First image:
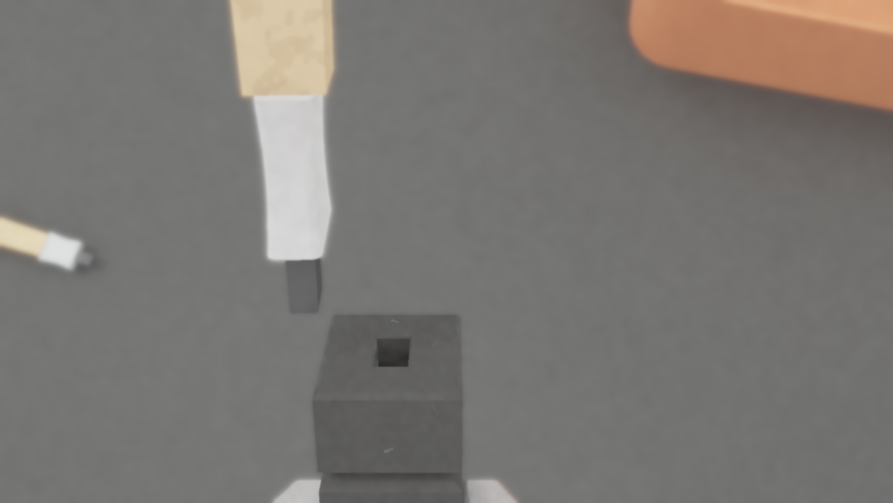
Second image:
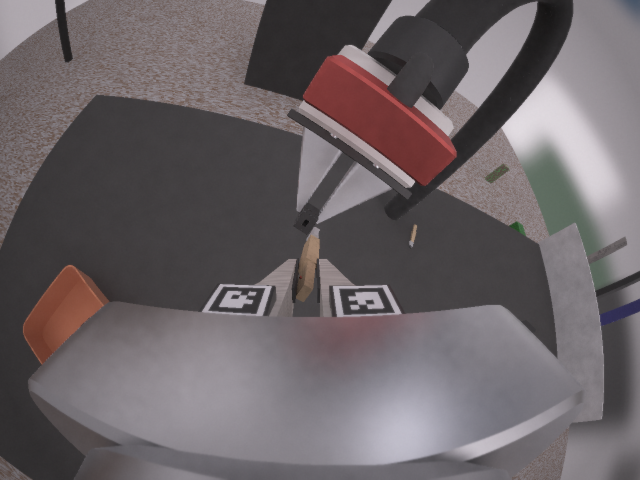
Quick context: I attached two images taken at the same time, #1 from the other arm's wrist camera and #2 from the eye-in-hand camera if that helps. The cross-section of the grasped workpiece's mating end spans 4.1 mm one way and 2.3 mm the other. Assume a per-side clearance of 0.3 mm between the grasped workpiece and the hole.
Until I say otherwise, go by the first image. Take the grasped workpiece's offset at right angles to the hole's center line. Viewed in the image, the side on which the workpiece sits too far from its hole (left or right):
Left
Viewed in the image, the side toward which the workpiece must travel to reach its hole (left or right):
Right
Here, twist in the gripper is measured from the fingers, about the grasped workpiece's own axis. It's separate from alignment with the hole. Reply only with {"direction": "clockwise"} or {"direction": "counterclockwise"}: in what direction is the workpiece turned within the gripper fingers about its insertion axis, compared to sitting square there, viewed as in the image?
{"direction": "clockwise"}
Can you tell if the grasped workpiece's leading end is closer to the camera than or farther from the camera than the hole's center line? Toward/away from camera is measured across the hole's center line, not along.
Farther
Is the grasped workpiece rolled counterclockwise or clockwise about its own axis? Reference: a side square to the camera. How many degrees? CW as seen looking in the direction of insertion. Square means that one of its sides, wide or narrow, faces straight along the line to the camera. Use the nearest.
Clockwise, 7 degrees
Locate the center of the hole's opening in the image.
[392, 350]
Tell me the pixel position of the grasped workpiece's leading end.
[306, 301]
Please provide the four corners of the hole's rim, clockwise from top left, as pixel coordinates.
[377, 336], [410, 336], [408, 365], [373, 365]
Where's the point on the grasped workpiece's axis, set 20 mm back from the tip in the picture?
[288, 53]
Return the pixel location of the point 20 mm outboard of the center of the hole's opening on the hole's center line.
[385, 114]
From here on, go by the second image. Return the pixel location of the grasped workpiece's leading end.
[313, 231]
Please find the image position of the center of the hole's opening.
[305, 223]
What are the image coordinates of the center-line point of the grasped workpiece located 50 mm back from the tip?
[307, 268]
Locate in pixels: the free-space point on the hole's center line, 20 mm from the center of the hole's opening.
[302, 234]
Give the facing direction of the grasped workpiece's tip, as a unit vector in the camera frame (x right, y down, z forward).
[0.03, -0.39, 0.92]
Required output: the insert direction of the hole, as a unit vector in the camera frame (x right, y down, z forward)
[0.03, -0.39, 0.92]
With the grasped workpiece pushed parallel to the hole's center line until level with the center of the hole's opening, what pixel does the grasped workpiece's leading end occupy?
[313, 228]
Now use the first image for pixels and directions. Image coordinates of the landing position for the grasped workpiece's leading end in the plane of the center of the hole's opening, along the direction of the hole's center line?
[310, 349]
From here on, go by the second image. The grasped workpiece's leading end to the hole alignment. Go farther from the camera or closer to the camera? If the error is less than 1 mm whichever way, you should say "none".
Closer
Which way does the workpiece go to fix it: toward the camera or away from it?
Toward the camera, 3 mm.
